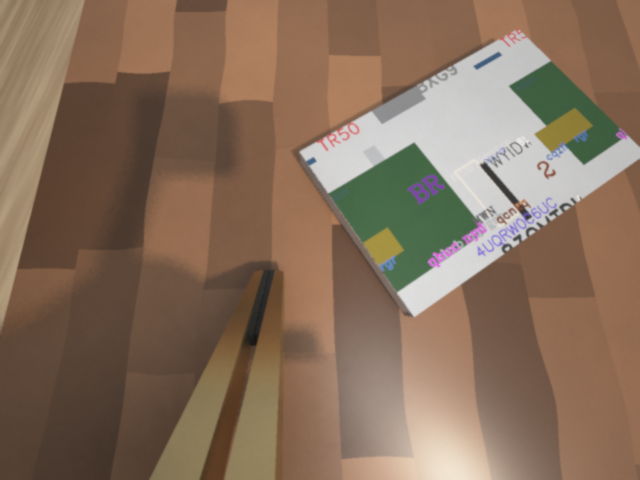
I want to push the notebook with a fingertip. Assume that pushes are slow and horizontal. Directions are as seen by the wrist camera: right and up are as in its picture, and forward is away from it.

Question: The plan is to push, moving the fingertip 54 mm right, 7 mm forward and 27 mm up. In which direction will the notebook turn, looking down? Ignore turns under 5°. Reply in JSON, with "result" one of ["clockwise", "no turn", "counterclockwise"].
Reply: {"result": "no turn"}

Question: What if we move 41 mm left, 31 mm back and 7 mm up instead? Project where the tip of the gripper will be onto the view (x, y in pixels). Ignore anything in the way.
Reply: [119, 265]
